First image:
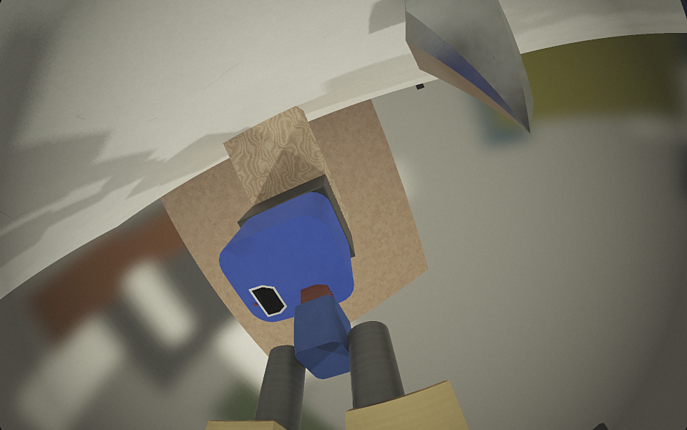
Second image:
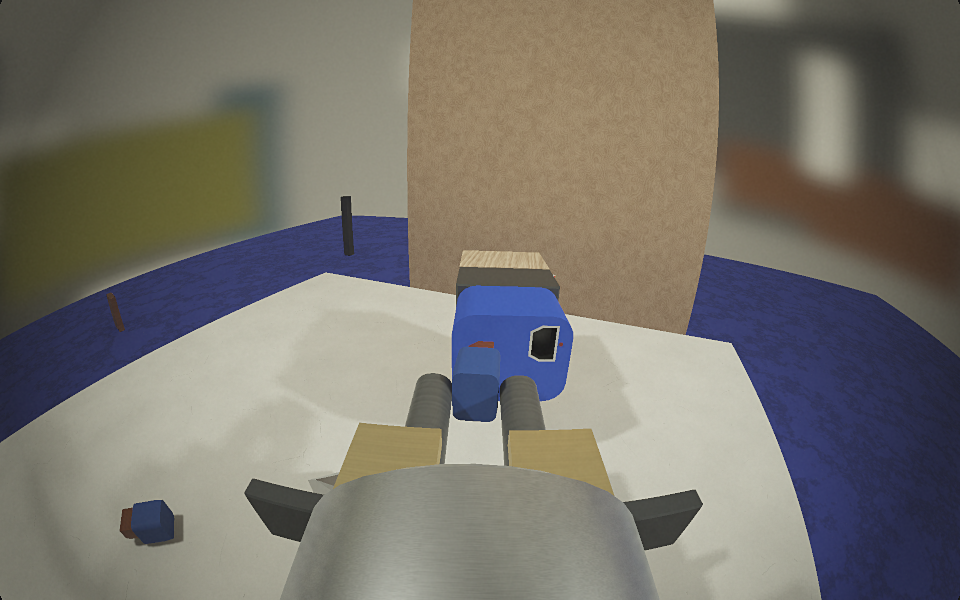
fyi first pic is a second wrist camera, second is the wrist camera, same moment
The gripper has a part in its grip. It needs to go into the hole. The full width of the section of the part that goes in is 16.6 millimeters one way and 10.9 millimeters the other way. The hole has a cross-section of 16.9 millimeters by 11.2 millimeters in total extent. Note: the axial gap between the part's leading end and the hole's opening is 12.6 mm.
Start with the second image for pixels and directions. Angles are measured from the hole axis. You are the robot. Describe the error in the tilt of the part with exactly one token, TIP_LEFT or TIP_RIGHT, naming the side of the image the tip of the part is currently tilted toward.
TIP_RIGHT
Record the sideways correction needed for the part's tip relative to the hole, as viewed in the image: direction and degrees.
Left, 2°
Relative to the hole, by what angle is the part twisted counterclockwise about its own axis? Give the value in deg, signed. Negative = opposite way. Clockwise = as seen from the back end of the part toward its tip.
0
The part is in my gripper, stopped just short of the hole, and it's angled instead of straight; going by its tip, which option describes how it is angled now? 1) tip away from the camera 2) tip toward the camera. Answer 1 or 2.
1
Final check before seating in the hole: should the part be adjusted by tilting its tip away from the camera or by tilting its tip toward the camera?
It should be adjusted by tilting its tip 6° toward the camera.
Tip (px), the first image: [321, 298]
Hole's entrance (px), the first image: [269, 300]
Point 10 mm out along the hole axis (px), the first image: [265, 313]
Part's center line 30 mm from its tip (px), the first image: [327, 356]
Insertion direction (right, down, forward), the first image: [-0.04, -0.33, 0.94]
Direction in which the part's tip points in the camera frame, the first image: [-0.13, -0.39, 0.91]
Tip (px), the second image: [480, 358]
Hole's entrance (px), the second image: [543, 344]
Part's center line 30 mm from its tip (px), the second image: [475, 394]
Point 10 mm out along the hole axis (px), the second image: [547, 354]
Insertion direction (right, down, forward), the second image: [0.00, -0.37, 0.93]
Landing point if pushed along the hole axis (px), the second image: [480, 344]
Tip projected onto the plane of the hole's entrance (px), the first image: [322, 281]
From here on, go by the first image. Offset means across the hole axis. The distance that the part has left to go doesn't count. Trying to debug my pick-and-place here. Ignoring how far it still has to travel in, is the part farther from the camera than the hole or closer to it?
Closer
